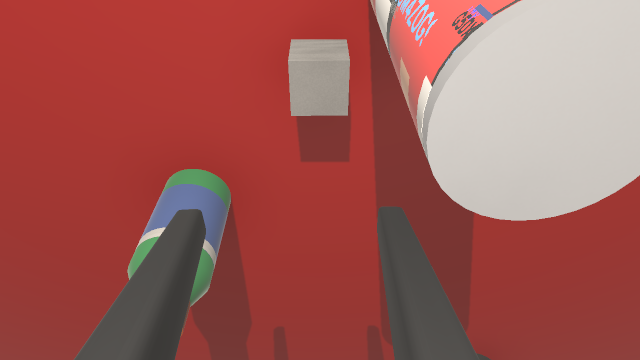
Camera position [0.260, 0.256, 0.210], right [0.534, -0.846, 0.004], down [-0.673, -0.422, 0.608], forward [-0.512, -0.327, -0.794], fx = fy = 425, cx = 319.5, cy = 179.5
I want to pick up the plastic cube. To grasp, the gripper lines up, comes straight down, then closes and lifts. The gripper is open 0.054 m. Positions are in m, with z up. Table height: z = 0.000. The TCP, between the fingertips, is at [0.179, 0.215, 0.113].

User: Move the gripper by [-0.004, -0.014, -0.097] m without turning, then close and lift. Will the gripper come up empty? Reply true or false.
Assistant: false

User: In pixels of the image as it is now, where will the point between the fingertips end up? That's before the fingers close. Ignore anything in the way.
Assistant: [320, 105]

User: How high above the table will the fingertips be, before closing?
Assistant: 0.016 m

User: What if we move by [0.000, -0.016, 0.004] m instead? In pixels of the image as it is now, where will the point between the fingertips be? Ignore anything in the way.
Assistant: [333, 247]

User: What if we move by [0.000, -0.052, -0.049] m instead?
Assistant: [397, 189]
